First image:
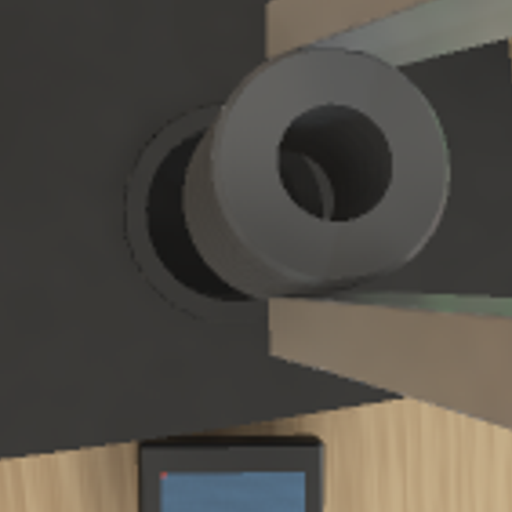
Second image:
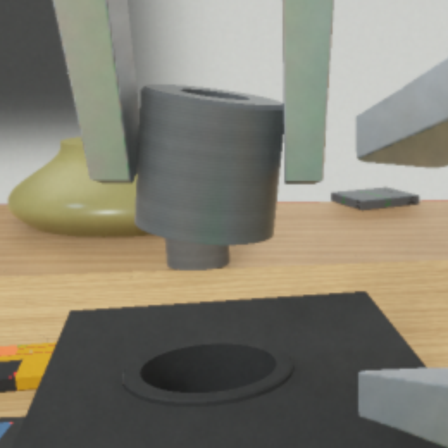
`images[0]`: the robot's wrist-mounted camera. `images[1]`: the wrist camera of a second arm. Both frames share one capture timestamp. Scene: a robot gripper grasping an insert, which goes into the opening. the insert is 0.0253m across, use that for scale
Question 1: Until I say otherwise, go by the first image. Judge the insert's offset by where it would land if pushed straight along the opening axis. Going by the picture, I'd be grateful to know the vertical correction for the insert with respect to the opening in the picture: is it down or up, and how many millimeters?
Down, 1 mm

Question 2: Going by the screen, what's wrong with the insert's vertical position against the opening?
It's high

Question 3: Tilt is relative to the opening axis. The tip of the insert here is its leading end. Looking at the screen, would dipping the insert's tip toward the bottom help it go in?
No

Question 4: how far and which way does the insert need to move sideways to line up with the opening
2 mm left

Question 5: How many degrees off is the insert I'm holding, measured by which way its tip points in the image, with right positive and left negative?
-2°

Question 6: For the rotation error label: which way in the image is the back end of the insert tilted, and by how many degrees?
Right, 2°
